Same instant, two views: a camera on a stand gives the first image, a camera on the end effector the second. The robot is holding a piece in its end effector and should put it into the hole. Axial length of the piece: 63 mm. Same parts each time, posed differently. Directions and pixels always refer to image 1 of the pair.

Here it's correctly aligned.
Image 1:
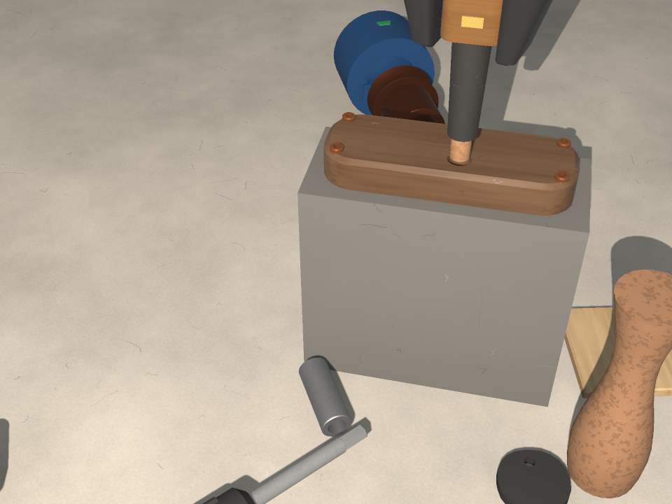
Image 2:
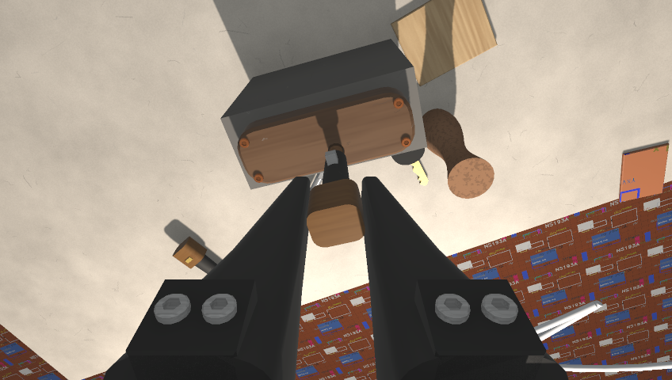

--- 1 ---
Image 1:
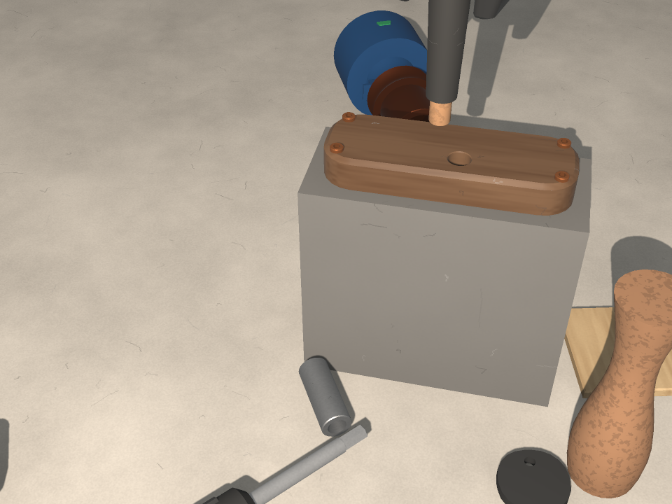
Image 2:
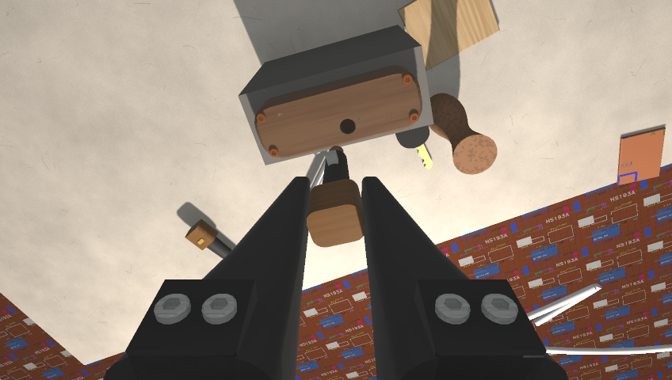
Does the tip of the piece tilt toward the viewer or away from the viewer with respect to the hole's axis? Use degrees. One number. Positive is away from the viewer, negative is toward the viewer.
0.0

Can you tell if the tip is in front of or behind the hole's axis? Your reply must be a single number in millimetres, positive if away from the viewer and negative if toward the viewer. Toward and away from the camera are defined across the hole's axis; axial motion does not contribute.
-4.5
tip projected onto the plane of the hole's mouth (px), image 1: (435, 164)
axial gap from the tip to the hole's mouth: 16.8 mm

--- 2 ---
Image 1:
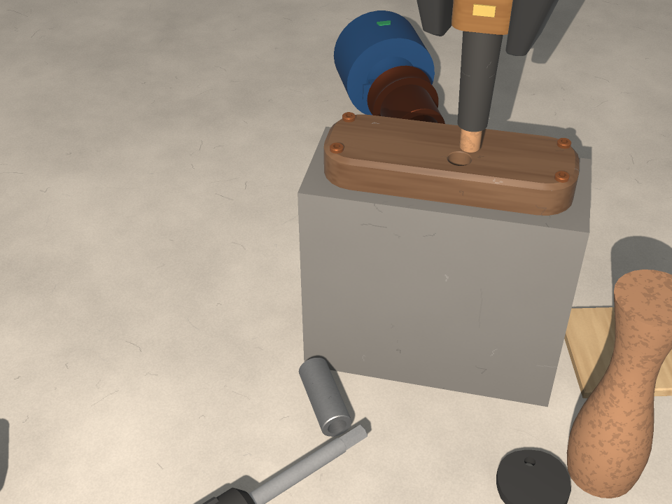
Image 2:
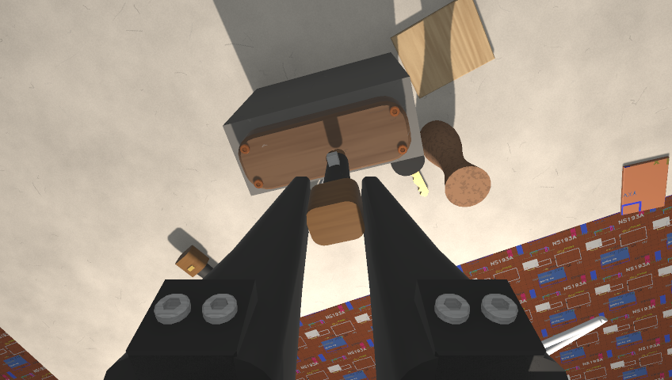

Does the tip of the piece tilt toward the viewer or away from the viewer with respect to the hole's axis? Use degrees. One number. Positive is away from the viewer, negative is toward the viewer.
0.0

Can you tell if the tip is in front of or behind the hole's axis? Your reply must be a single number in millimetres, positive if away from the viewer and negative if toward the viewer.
2.0
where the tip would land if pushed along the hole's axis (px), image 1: (468, 155)
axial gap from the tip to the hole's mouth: 3.5 mm
